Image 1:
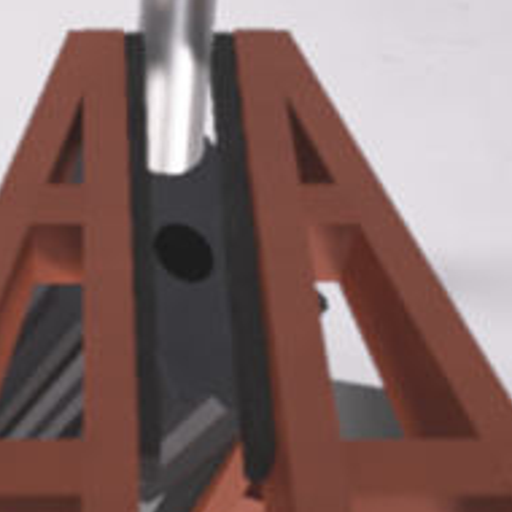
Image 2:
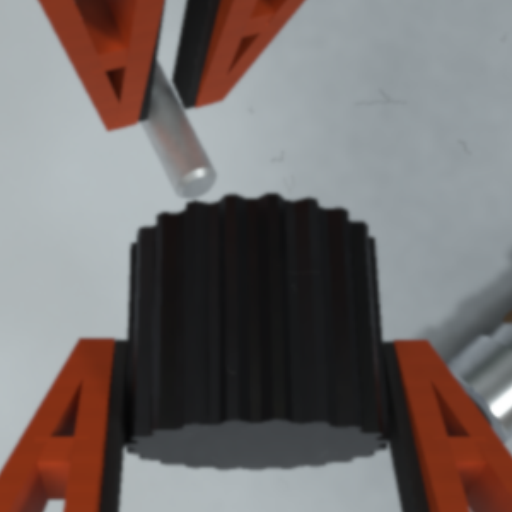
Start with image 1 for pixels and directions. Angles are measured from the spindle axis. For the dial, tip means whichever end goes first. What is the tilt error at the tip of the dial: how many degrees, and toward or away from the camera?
3° toward the camera
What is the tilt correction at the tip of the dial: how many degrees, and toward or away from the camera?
3° away from the camera
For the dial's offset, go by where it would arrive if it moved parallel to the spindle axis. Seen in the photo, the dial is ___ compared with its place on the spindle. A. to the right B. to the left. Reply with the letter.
A
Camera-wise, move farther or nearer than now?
Farther
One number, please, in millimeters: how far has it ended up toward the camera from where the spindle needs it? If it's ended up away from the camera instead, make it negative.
+0.7 mm
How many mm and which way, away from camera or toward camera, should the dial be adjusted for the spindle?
0.7 mm away from the camera.
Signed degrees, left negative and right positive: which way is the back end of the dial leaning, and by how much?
-24°
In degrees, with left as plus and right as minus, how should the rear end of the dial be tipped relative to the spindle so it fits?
-24°
